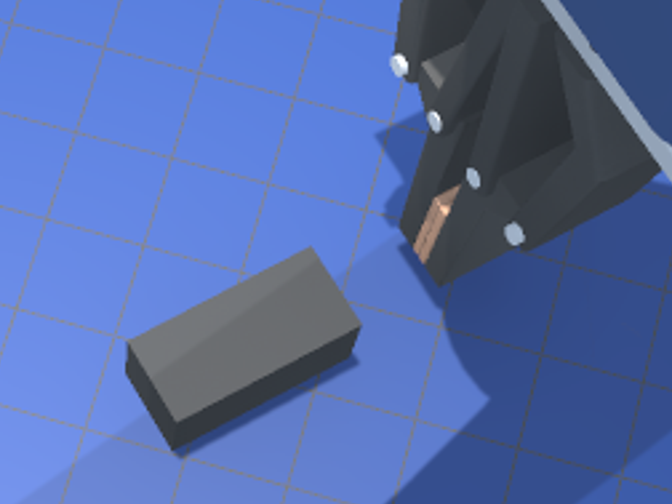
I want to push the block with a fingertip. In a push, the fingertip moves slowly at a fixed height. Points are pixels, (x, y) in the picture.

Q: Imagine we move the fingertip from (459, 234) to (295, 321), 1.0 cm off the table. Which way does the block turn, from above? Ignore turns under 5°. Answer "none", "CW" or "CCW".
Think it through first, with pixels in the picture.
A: In the picture, it goes mostly left.
The center of mass is at (241, 349).
The push's line passes through the center of mass.
Pushing left, through the center of mass, slides it with almost no turn.
Answer: none
